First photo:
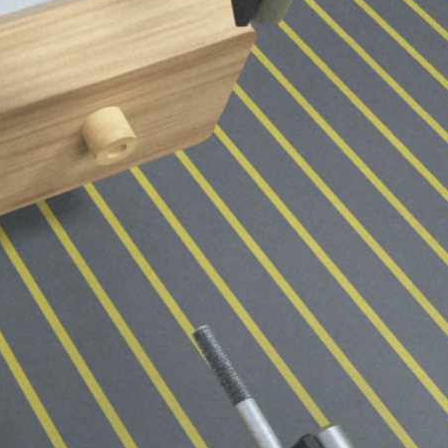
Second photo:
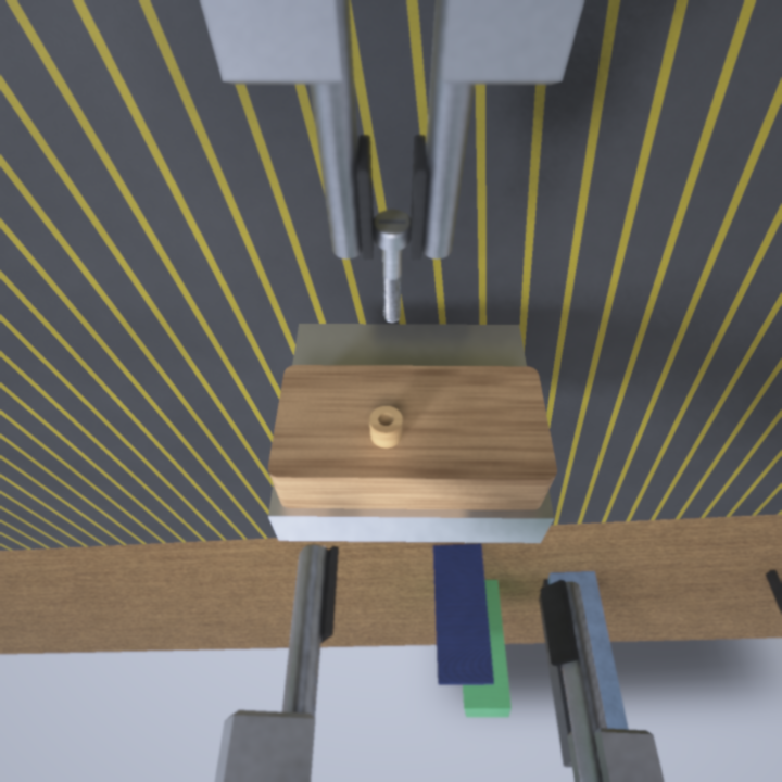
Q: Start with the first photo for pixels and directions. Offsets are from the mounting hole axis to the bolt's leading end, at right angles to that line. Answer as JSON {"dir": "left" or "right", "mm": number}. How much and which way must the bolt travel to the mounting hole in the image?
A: {"dir": "right", "mm": 2.4}

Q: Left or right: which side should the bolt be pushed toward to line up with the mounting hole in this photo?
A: right

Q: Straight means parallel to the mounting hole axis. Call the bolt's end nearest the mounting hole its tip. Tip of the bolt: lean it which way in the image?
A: Right

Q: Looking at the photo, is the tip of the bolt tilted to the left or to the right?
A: To the left.

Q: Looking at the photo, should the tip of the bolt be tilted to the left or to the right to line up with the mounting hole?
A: To the right.

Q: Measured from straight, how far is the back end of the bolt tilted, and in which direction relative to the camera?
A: 8°, toward the camera

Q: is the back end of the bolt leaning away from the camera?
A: no

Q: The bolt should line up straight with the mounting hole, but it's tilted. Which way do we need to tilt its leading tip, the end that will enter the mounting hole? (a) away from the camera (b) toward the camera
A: b
